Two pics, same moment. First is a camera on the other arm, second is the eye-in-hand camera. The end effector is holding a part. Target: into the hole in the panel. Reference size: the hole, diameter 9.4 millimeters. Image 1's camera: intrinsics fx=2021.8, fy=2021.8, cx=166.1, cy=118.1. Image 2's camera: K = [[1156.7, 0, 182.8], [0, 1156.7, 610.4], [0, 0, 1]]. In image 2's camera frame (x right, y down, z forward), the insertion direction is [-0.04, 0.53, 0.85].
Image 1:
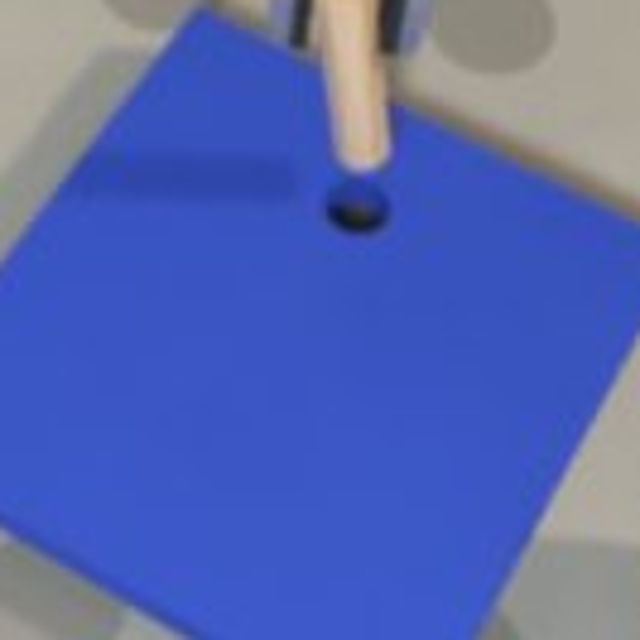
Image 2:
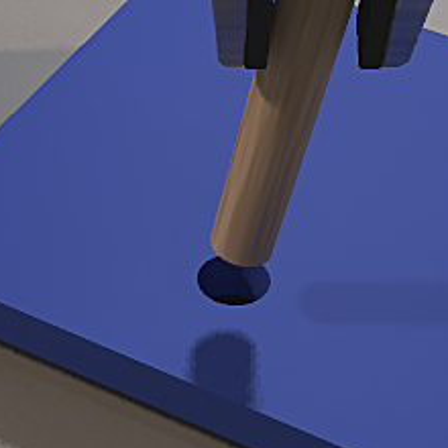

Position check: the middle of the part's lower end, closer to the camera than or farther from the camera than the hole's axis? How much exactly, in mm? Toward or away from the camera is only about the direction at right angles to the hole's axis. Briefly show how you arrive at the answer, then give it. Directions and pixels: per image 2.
Image 2: leading end at [241, 244], hole at [233, 279]
Image 1: leading end at [362, 147], hole at [356, 205]
Let g be the gap along the axis, d the offset away from image 2's camera, and s the offset to the right in image 2
s ≈ 0.5 mm
In image 2 it looks 4.0 mm out along the axis: 0.74 g + 0.67 d = 4.0
In image 1 it looks 8.1 mm out along the axis: 0.54 g - 0.84 d - 0.05 s = 8.1
Solving: g = 9.0 mm, d = -3.9 mm
Answer: 3.9 mm closer

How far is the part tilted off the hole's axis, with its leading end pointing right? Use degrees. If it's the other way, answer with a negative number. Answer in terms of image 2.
-9

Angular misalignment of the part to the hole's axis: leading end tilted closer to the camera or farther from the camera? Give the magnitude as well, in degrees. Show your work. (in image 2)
If it were straight, the part would be seen about 50° from end-on
It's seen about 52° from end-on
Its rear end leans 52 - 50 = 2° farther from the camera, so its leading end points closer to the camera
Answer: 2 degrees closer

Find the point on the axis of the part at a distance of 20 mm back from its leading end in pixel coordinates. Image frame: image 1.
[352, 64]

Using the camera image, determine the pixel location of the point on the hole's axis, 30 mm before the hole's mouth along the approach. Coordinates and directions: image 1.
[379, 83]

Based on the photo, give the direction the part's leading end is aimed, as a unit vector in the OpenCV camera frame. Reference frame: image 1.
[0.14, 0.55, 0.82]

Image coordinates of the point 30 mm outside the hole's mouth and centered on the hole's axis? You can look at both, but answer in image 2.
[254, 60]

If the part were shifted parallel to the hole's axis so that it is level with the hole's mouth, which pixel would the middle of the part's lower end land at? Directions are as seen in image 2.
[235, 301]

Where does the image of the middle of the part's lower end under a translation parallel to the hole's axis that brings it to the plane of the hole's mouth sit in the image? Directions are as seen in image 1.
[355, 182]

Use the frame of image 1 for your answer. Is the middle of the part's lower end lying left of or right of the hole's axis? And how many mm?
0.7 mm left

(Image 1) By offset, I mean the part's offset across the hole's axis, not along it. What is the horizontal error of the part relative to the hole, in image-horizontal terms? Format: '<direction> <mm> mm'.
left 0.7 mm

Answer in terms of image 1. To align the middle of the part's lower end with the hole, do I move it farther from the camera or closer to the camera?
Closer

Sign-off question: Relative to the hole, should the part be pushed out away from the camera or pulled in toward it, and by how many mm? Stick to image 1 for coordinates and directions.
In toward the camera, 3.9 mm
